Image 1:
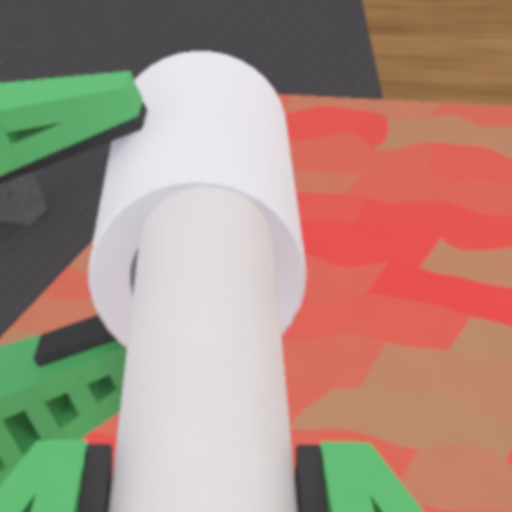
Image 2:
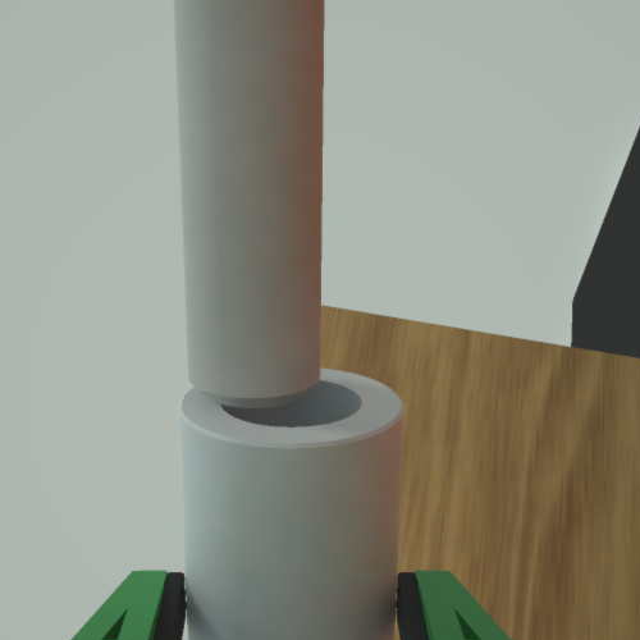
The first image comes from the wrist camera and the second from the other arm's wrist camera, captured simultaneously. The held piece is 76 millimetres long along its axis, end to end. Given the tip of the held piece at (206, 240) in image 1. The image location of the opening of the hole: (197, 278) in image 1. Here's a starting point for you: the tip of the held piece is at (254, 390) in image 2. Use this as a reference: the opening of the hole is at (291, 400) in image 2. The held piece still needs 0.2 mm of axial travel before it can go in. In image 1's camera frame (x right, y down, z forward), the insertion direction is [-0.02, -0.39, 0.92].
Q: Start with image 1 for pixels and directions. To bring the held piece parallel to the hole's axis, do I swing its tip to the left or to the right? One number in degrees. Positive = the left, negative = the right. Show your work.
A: Tip at (206, 240)
50 mm back along its center line: (203, 493)
If it were straight, that would be at (203, 493)
The difference has a component of 0.0 px to the right
At about 11.61 px/mm, that's 0.0 / 11.61 = 0.0 mm
Its tail end leans asin(0.0 / 50) = 0° that way
So: 0
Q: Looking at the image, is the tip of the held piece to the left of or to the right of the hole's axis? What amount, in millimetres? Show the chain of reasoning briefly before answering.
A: Tip at (206, 240), hole at (197, 278)
Gap along the axis ≈ 0.2 mm
Pushed straight in, it lands at (206, 240)
Its miss has a component of 8.0 px to the right
Scale that way ≈ 8.26 px/mm
Offset = 8.0 / 8.26 = 1.0 mm
So: right, 1.0 mm
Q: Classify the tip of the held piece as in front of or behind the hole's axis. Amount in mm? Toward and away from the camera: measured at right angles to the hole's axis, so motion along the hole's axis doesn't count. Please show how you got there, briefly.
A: Image 1: tip at (206, 240), hole at (197, 278)
Image 2: tip at (254, 390), hole at (291, 400)
Let g be the gap along the axis, d the offset away from image 1's camera, and s the offset to the right in image 1
s ≈ 1.0 mm
In image 1 it looks -4.6 mm out along the axis: 0.46 g + 0.89 d - 0.01 s = -4.6
In image 2 it looks 1.2 mm out along the axis: 0.94 g - 0.14 d + 0.32 s = 1.2
Solving: g = 0.2 mm, d = -5.2 mm
So: in front, 5.2 mm
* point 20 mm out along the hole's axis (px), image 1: (195, 364)
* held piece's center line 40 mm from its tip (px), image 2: (249, 37)
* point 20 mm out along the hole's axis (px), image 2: (291, 231)
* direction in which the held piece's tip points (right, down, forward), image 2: [0.00, 0.94, 0.34]
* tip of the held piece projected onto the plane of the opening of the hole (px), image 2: (254, 392)
